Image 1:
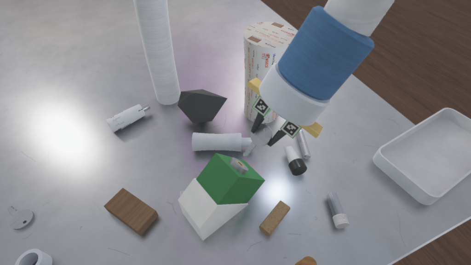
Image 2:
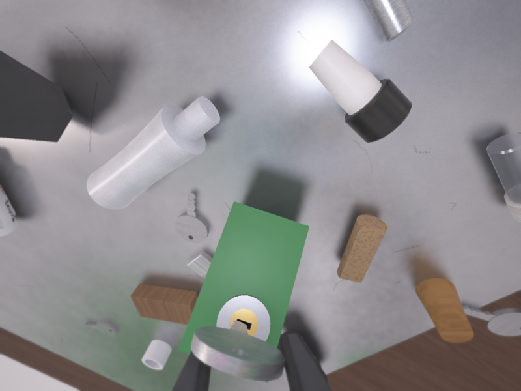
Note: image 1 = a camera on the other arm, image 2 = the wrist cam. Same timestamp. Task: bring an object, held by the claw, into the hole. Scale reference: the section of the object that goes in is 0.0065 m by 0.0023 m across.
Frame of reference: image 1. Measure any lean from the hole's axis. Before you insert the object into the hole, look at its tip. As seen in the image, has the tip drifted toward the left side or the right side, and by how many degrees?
The left side, 2 degrees

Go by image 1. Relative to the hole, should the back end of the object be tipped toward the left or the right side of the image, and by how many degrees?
Toward the left side, 2 degrees

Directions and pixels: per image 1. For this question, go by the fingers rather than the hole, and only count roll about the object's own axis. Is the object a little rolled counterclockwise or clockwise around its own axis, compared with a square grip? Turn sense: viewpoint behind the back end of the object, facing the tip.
clockwise

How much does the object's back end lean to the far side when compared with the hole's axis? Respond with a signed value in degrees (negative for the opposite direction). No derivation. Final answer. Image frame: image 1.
-1

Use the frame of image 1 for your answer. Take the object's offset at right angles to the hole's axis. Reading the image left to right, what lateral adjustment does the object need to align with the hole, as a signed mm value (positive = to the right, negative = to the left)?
+2.2 mm

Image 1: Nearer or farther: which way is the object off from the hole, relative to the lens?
Farther

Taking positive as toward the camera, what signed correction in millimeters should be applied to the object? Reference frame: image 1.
+2.1 mm

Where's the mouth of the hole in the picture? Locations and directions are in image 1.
(240,163)

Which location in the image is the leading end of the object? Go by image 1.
(243,156)

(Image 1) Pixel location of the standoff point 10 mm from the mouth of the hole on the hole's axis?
(245,157)

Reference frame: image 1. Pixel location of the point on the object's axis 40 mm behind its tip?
(265,129)

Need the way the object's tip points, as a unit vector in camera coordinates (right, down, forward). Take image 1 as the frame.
[-0.62, 0.77, 0.16]

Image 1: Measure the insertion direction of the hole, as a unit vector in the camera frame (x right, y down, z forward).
[-0.60, 0.79, 0.14]

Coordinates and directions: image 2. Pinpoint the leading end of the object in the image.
(237,324)

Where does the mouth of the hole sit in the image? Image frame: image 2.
(243,324)

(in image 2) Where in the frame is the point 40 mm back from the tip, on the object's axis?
(238,360)

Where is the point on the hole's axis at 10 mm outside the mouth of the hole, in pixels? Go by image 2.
(243,329)

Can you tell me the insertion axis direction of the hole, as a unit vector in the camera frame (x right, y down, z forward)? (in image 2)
[-0.05, 0.28, 0.96]

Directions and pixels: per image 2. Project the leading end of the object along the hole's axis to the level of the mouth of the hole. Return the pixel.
(238,319)

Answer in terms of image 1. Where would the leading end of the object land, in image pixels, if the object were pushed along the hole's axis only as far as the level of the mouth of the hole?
(239,162)

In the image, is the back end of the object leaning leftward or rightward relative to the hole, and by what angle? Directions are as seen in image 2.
Rightward, 2°

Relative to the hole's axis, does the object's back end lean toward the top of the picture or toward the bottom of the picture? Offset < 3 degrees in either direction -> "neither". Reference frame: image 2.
neither
